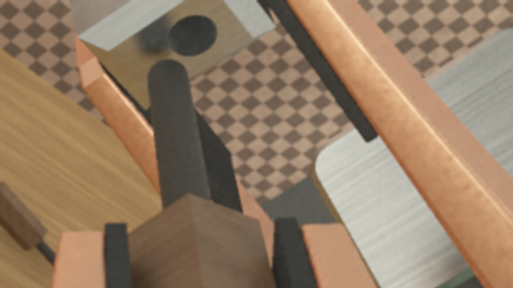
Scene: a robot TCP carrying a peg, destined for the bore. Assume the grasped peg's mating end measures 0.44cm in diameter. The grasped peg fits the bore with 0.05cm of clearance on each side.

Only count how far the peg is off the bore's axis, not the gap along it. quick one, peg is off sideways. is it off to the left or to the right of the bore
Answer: to the left
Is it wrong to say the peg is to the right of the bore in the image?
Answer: Yes
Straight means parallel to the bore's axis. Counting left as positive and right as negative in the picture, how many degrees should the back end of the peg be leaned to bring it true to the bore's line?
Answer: -3°
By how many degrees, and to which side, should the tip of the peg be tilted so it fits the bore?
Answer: 3° to the left
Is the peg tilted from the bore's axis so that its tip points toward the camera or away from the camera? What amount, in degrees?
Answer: Away, 17°
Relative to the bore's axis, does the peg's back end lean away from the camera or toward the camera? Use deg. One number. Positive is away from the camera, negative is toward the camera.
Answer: -17
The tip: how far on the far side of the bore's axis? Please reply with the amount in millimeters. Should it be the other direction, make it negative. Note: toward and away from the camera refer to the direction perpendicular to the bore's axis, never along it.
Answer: 2.1
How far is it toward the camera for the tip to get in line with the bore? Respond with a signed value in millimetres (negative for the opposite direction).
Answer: 2.1
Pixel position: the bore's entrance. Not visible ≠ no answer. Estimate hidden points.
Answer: [192, 36]
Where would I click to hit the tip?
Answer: [167, 76]
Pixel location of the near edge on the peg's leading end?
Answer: [163, 62]
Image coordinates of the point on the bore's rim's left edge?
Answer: [168, 43]
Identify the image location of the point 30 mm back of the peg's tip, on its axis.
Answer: [188, 216]
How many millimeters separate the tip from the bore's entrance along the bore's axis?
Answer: 2.5 mm
